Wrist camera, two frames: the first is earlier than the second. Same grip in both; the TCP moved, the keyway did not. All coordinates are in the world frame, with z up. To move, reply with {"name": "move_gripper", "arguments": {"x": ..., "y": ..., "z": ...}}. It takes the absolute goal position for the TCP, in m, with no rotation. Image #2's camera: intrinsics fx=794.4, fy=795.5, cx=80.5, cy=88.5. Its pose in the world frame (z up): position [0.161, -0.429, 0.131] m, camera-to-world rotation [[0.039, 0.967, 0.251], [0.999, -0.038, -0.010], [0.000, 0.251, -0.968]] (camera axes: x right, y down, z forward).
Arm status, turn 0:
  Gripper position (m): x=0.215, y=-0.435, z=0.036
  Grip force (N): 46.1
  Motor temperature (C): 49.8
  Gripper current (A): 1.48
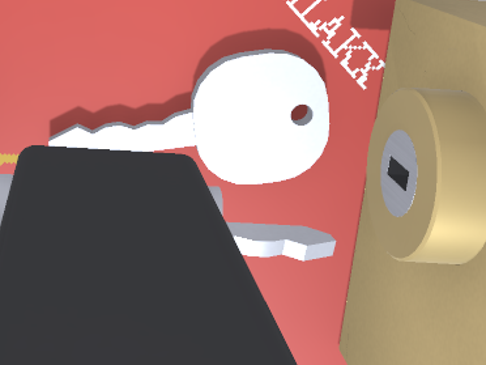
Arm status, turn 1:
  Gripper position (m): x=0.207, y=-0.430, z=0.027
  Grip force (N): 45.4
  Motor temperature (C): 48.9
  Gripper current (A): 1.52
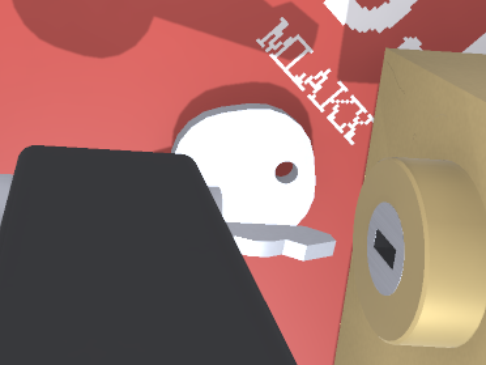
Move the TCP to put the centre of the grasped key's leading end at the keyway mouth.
{"name": "move_gripper", "arguments": {"x": 0.204, "y": -0.425, "z": 0.035}}
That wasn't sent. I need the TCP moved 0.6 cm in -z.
{"name": "move_gripper", "arguments": {"x": 0.207, "y": -0.430, "z": 0.021}}
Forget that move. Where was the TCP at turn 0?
x=0.215, y=-0.435, z=0.036
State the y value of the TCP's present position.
-0.430 m
